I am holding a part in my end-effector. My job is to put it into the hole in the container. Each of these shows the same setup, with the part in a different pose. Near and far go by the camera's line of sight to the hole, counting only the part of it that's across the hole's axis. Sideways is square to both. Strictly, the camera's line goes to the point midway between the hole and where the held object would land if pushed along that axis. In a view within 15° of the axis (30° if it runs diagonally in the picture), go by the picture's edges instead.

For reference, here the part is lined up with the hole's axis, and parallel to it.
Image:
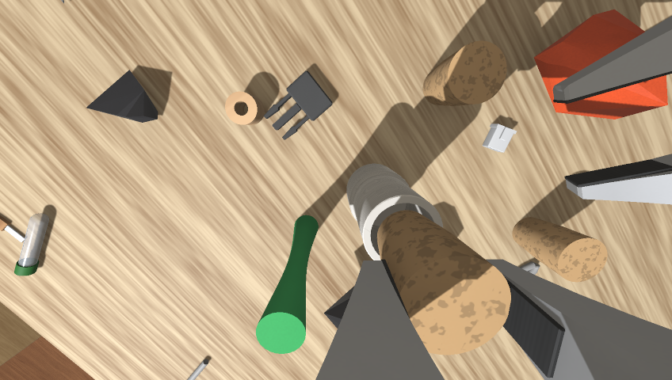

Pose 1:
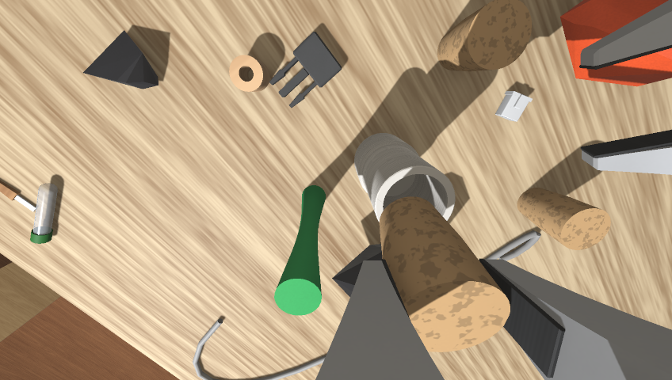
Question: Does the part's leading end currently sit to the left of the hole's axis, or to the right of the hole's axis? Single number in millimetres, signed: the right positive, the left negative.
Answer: -6.5
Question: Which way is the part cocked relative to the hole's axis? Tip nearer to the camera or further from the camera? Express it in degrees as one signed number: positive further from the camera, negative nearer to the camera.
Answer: -6
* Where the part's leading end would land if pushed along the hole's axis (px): (402, 212)

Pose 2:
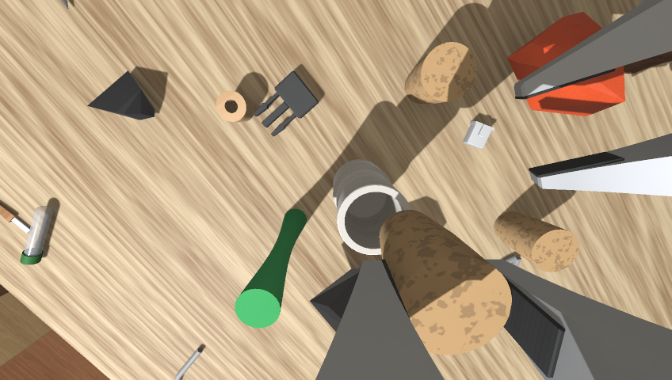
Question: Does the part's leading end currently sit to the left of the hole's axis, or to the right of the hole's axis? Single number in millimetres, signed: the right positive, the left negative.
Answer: +9.3
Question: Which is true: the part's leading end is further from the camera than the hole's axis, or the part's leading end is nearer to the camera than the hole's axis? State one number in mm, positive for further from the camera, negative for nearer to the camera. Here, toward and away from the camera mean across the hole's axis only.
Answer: +8.1
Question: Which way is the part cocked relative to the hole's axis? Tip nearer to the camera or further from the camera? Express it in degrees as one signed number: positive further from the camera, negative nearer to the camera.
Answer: 0
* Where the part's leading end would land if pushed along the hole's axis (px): (400, 225)
